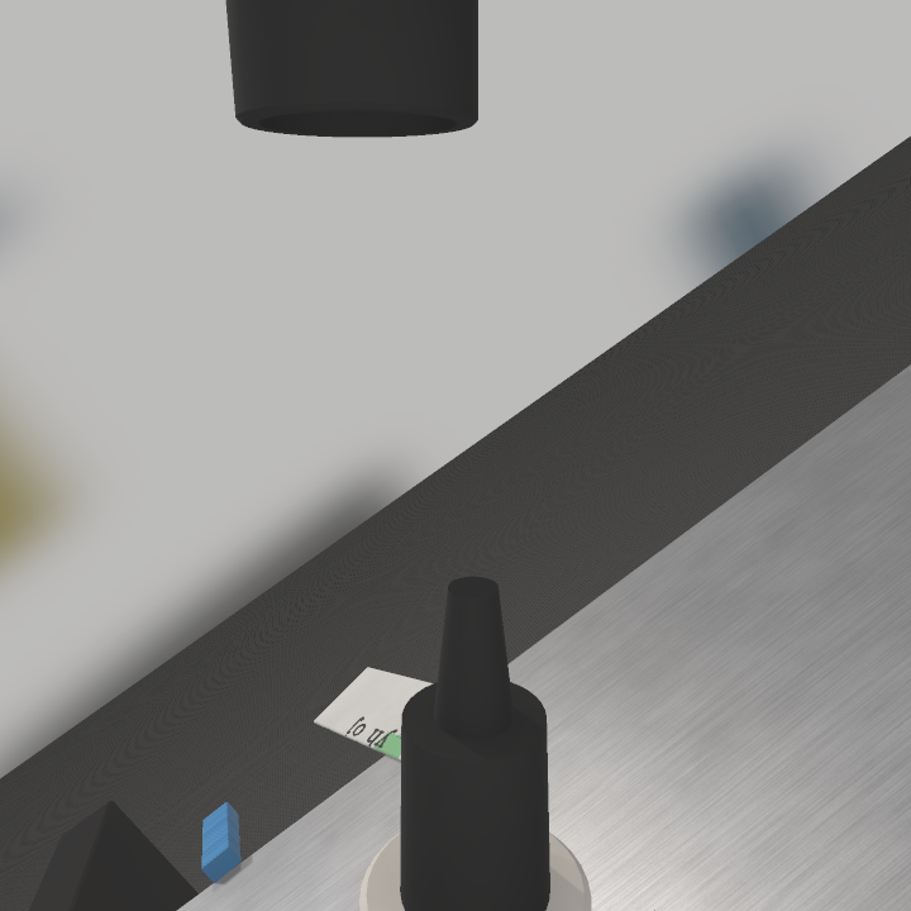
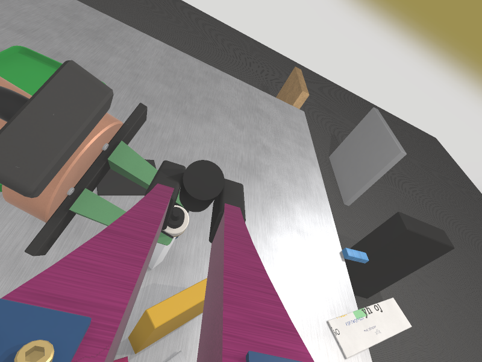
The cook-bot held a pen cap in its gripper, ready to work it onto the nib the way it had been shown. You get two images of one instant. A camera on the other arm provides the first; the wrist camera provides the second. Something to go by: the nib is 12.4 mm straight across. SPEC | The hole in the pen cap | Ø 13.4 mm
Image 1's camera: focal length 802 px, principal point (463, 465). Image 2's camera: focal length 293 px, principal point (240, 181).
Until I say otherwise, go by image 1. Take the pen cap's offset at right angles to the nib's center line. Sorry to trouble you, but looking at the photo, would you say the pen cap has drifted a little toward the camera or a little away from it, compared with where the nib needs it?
away

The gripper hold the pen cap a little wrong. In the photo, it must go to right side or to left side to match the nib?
Right side

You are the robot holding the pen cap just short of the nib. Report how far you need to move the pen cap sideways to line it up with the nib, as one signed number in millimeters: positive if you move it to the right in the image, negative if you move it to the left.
+7.2 mm

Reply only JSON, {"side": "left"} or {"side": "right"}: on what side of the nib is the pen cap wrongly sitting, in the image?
{"side": "left"}
